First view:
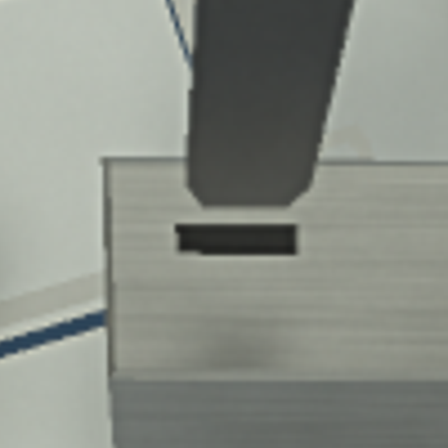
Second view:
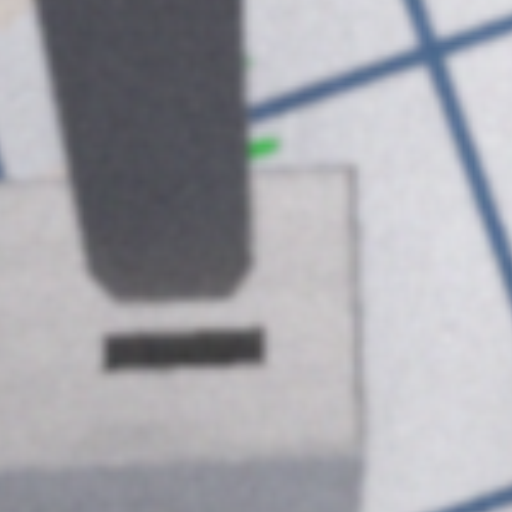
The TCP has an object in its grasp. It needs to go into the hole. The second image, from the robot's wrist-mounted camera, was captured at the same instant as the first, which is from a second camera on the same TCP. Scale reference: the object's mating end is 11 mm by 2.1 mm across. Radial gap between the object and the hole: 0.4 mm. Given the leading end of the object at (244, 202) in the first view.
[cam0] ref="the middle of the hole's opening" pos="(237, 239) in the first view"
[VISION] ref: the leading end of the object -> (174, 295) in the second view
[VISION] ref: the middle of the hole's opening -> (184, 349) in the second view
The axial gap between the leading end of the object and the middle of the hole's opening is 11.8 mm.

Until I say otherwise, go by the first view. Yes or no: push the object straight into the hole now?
Yes. It's lined up and straight, so guide it straight in.
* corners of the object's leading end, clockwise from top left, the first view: (201, 195), (286, 196), (287, 208), (202, 207)
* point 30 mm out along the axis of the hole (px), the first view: (251, 138)
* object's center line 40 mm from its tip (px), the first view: (267, 41)
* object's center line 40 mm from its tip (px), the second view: (146, 50)
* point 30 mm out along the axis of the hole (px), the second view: (166, 195)
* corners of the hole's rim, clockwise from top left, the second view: (101, 333), (266, 325), (267, 365), (102, 373)
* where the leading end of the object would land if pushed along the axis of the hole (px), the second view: (181, 350)
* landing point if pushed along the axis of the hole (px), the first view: (239, 238)
